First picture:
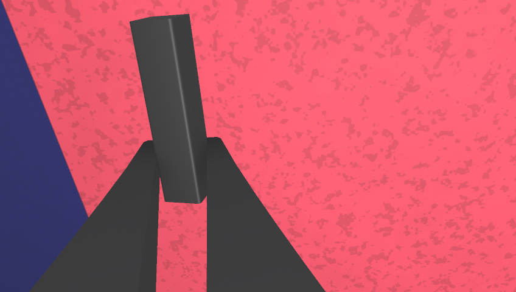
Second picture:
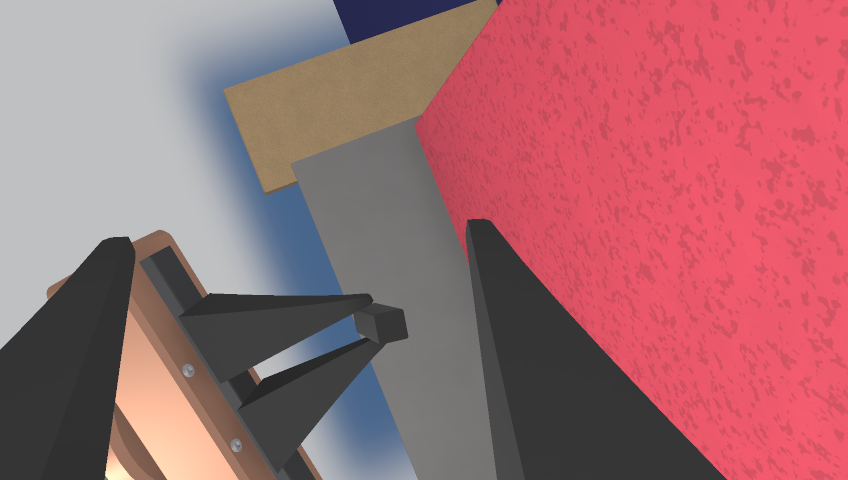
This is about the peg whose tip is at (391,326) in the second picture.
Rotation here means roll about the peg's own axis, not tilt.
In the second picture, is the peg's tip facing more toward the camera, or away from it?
toward
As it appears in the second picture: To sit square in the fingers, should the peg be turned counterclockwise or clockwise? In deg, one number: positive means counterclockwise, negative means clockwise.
20
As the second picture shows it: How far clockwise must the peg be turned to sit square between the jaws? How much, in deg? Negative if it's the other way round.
-20
